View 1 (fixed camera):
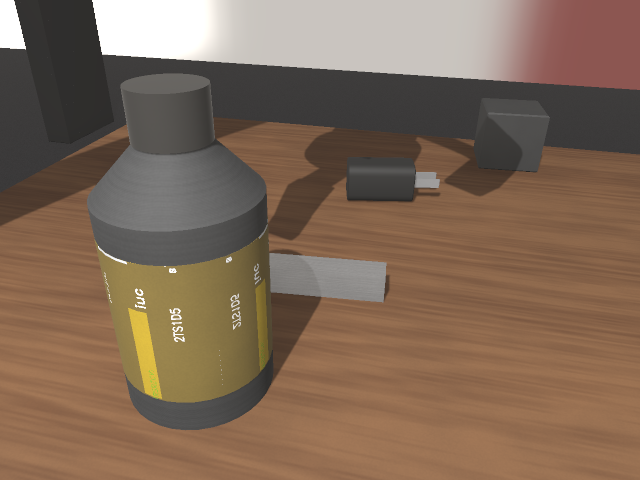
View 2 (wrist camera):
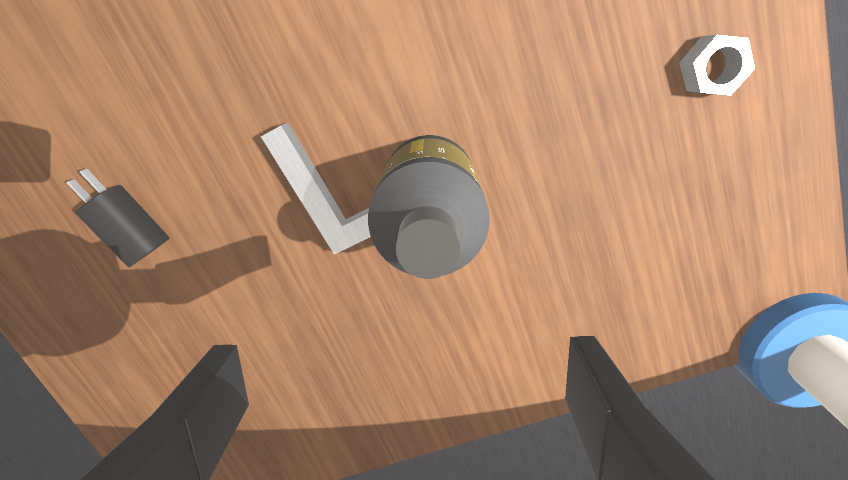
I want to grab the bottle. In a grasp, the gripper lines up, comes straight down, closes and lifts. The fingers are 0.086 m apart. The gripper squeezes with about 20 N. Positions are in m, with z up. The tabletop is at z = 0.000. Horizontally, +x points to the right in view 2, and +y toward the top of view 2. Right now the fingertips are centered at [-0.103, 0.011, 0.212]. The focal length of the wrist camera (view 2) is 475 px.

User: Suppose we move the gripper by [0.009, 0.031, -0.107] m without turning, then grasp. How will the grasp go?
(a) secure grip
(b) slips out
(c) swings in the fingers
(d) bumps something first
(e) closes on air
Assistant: e

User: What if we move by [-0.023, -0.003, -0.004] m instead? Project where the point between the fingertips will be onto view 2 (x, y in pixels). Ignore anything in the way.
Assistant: [321, 370]

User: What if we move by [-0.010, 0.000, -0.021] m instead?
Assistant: [373, 329]
